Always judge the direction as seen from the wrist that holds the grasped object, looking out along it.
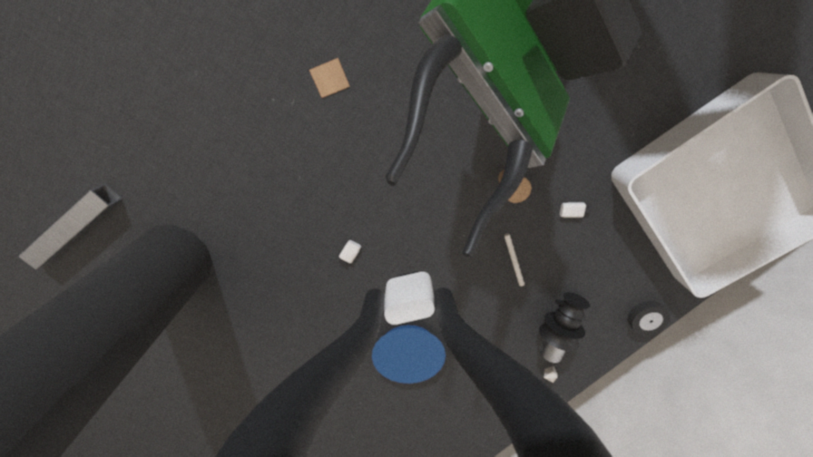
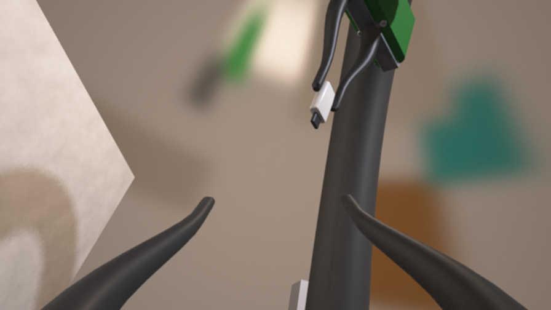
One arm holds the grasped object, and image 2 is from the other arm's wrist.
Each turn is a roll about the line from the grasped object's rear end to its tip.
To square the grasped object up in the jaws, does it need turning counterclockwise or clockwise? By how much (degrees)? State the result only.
12.7° clockwise
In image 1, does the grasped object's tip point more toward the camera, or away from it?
away
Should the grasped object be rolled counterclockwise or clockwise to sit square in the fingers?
clockwise
